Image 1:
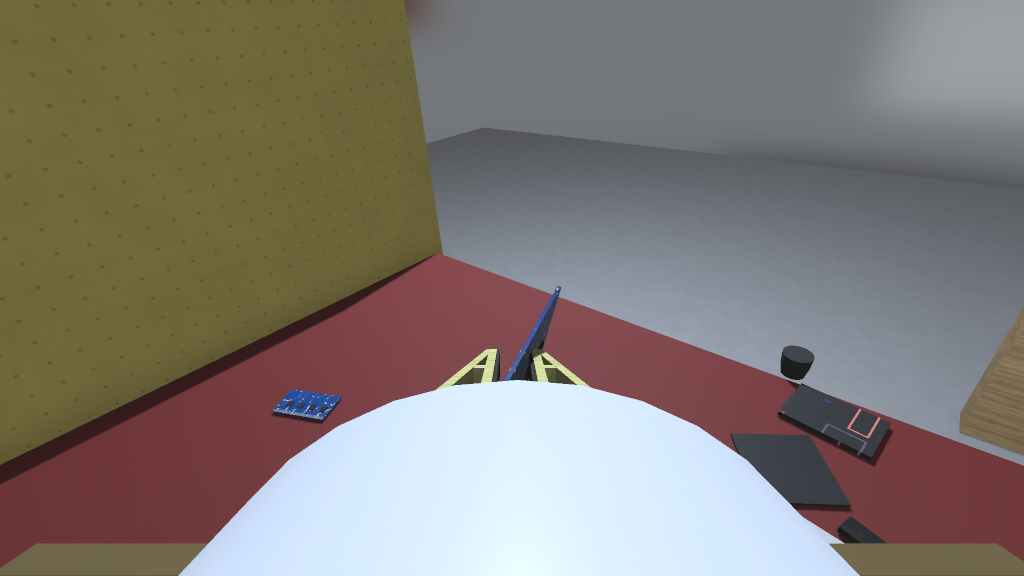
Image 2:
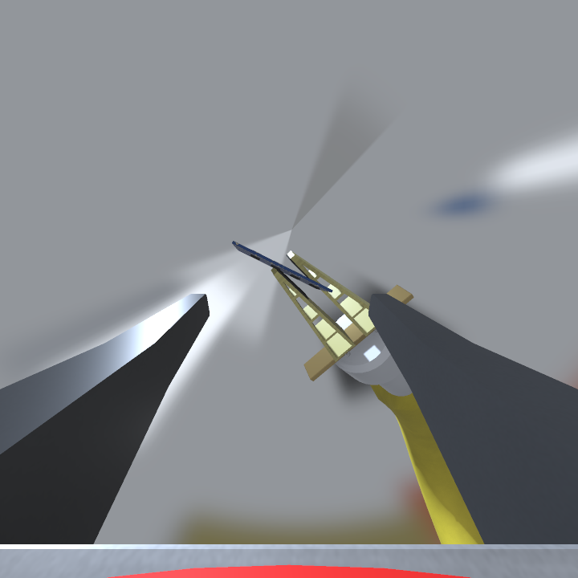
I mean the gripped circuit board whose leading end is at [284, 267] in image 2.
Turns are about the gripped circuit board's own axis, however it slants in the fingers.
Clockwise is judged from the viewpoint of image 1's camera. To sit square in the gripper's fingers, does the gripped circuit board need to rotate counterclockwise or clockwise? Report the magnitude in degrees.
counterclockwise, 20 degrees
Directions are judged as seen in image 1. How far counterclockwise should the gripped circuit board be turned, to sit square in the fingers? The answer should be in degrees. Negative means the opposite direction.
+20
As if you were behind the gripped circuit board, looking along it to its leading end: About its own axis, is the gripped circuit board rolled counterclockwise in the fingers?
no
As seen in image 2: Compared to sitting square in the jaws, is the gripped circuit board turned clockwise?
no
